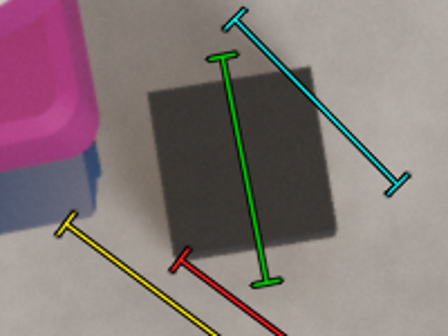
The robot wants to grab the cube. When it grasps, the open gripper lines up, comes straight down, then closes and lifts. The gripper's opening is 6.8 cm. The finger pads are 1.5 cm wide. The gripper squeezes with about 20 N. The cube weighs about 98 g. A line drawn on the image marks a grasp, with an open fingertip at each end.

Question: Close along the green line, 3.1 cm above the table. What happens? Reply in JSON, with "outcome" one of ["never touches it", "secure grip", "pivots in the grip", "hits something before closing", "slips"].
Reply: {"outcome": "secure grip"}
